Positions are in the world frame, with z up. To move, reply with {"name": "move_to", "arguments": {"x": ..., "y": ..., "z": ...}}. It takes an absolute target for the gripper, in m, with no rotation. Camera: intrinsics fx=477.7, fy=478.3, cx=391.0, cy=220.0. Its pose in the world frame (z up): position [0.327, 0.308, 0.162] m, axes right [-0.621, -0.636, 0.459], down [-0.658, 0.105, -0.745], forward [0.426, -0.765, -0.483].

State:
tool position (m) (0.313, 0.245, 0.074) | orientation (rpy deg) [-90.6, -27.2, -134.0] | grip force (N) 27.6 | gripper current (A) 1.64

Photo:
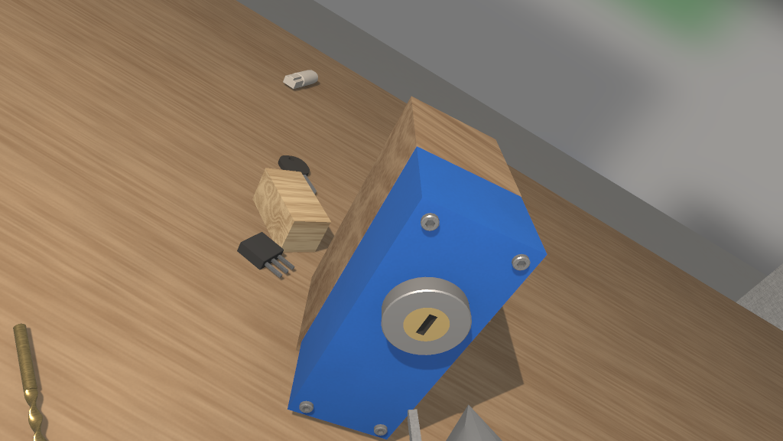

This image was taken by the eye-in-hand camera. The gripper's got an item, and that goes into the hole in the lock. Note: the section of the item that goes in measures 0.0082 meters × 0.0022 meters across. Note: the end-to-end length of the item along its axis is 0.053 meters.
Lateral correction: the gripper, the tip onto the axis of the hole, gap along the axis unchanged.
{"name": "move_to", "arguments": {"x": 0.312, "y": 0.244, "z": 0.082}}
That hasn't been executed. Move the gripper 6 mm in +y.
{"name": "move_to", "arguments": {"x": 0.313, "y": 0.251, "z": 0.074}}
